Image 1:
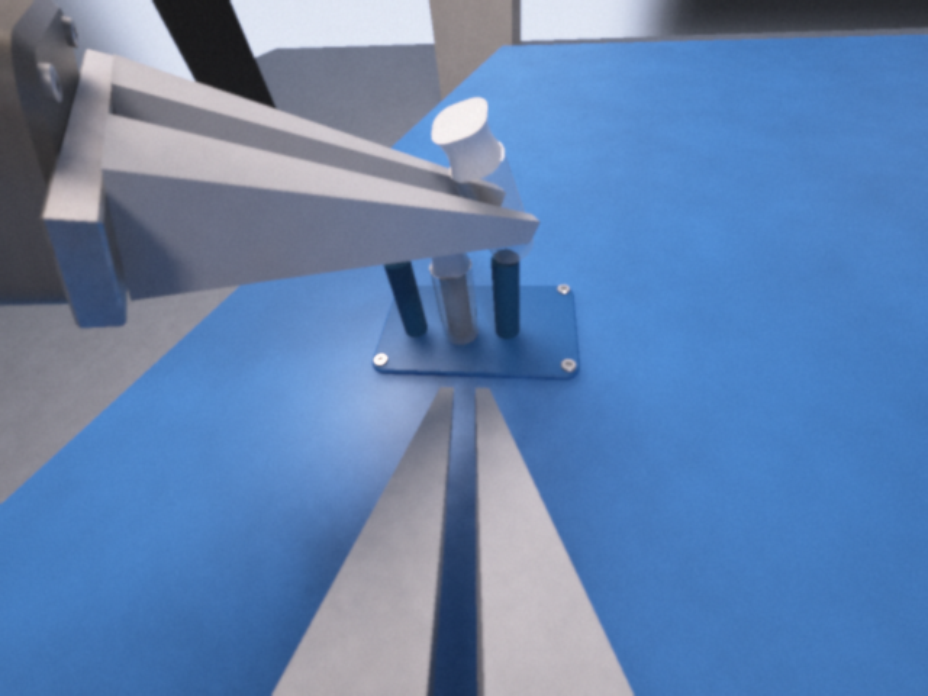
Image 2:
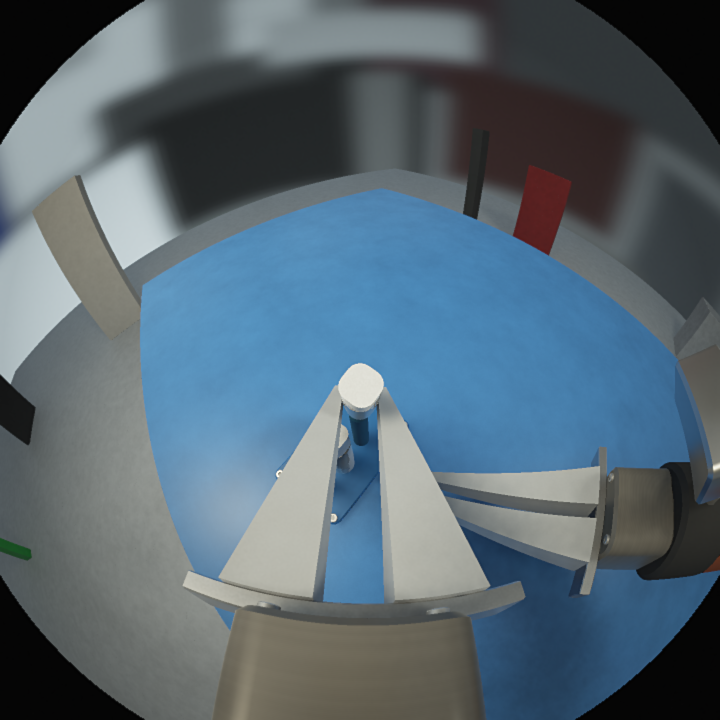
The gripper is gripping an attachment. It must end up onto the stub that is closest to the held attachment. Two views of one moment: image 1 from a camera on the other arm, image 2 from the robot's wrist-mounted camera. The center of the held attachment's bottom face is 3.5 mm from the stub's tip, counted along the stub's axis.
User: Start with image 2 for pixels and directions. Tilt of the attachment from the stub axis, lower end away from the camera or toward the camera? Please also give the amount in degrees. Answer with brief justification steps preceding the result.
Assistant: Lower end at [359, 405]
50 mm back along its center line: [360, 388]
If it were straight, that would be at [354, 353]
The difference has a component of 31.7 px toward the camera
At about 1.82 px/mm, that's 31.7 / 1.82 = 17.4 mm
Its top leans asin(17.4 / 50) = 20° that way, so its lower end points away from the camera
So: 20 degrees away

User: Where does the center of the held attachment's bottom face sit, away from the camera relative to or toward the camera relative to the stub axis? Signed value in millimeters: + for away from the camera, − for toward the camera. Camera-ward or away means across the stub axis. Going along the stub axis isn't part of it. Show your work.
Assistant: Image 2: lower end at [359, 405], stub at [358, 412]
Image 1: lower end at [512, 246], stub at [504, 254]
Let g be the gap along the axis, d the offset away from image 2's camera, and s the offset to the right in image 2
s ≈ 1.5 mm
In image 2 it looks 4.0 mm out along the axis: 0.46 g + 0.89 d - 0.01 s = 4.0
In image 1 it looks 3.1 mm out along the axis: 0.8 g + 0.37 d - 0.47 s = 3.1
Solving: g = 3.5 mm, d = 2.7 mm
So: +2.7

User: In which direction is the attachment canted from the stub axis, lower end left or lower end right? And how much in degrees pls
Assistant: 1 degree left
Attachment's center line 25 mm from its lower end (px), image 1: [493, 201]
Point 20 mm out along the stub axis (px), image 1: [503, 210]
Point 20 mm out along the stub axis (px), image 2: [356, 395]
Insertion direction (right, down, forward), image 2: [0.05, 0.62, 0.78]
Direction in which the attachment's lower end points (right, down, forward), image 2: [-0.01, 0.32, 0.95]
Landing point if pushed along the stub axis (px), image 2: [360, 408]
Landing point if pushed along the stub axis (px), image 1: [512, 253]

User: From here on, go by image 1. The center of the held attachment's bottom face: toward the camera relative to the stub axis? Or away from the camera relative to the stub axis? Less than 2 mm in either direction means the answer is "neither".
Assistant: neither
